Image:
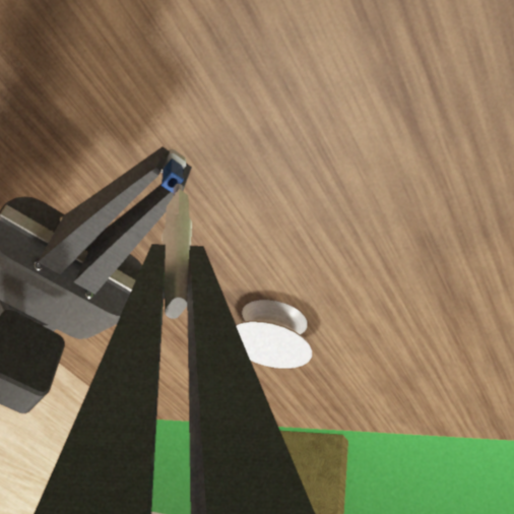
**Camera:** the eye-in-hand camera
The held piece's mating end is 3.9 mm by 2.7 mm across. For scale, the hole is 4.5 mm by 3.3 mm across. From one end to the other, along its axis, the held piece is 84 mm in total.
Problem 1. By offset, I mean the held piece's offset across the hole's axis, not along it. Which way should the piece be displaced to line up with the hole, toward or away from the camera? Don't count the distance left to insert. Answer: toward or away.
toward
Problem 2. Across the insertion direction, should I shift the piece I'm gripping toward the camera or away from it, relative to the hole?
I should shift it toward the camera.
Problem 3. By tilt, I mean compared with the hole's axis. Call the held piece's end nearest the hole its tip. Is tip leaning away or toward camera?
away
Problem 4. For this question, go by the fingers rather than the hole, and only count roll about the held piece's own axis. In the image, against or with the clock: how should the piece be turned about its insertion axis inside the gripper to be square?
against the clock
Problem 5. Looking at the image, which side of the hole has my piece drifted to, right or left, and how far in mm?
Right, 2 mm
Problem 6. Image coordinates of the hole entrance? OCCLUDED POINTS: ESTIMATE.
(172,182)
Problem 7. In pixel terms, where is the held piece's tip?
(177,188)
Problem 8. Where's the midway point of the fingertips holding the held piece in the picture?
(176,267)
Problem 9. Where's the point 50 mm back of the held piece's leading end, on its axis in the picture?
(176,243)
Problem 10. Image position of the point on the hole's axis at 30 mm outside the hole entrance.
(172,219)
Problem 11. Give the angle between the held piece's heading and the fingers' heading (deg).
0 degrees
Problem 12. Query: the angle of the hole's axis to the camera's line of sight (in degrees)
24 degrees
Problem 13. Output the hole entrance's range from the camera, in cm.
18.6 cm
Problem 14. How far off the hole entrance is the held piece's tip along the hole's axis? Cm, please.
0.1 cm
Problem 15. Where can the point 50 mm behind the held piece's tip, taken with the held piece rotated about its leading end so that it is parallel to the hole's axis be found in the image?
(178,257)
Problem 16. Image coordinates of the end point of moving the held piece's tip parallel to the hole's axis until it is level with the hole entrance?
(177,186)
